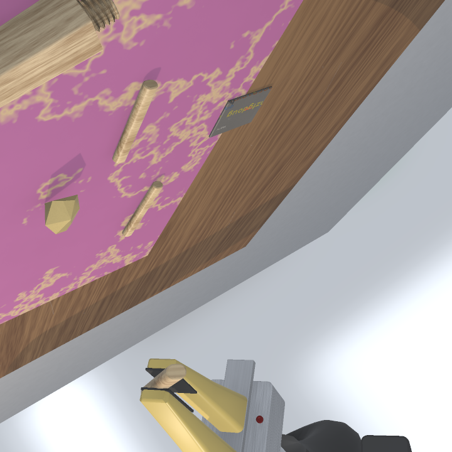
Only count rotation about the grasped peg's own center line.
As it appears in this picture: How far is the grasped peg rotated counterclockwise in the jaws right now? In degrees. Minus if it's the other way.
17.1
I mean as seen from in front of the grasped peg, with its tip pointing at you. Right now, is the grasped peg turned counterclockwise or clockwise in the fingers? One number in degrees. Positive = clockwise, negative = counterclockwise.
-17.1
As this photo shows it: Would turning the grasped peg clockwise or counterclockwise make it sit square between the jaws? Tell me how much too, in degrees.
clockwise, 17.1°
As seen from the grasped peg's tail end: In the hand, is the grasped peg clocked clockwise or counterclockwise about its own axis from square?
clockwise
